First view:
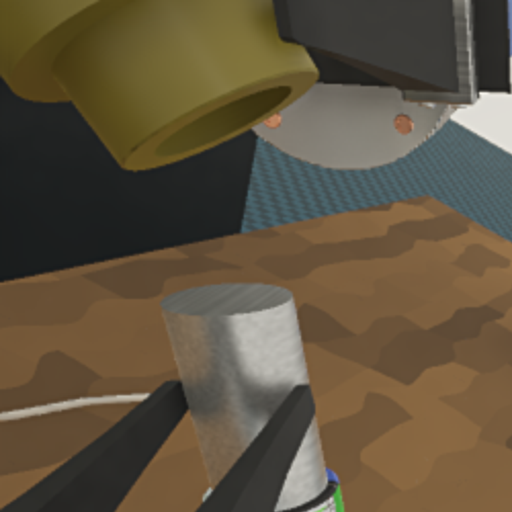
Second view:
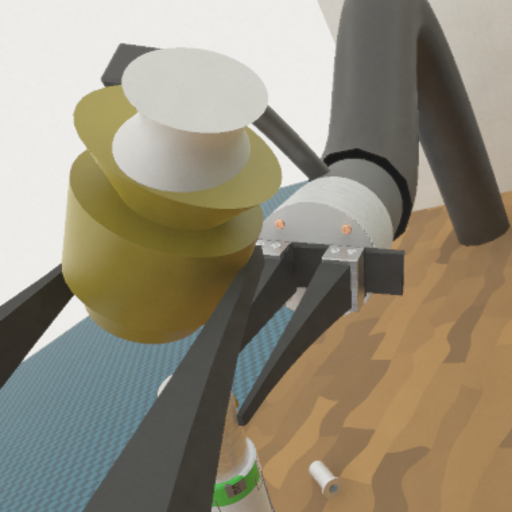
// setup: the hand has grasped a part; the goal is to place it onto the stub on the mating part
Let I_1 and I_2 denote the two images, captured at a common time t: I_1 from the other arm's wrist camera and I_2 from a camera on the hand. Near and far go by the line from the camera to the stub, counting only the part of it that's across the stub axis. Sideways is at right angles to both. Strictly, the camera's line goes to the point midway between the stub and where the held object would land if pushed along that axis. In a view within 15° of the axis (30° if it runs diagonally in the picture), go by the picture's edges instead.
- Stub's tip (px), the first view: (228, 298)
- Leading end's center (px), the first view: (225, 121)
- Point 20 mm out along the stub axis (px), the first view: (197, 164)
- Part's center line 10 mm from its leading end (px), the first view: (174, 45)
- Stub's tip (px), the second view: (193, 386)
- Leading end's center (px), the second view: (148, 301)
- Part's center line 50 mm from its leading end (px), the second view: (188, 147)
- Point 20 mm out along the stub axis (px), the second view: (173, 335)
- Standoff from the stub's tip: 27 mm
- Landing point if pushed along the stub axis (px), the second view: (176, 371)
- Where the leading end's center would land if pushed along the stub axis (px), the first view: (264, 310)
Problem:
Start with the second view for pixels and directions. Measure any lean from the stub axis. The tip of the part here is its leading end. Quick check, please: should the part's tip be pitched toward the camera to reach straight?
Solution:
Yes
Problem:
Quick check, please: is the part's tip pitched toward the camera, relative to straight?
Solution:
No
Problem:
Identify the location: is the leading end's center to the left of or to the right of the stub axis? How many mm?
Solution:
Left, 3 mm
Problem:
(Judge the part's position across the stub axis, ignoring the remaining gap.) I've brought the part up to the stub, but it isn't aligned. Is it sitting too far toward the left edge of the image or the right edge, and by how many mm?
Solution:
The left edge, 3 mm
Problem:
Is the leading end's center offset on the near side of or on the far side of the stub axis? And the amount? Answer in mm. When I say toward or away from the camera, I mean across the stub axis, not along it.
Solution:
Far side, 9 mm
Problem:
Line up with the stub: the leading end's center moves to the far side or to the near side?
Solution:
Near side
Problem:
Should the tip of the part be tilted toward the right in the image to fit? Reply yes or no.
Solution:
yes
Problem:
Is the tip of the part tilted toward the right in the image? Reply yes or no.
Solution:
no
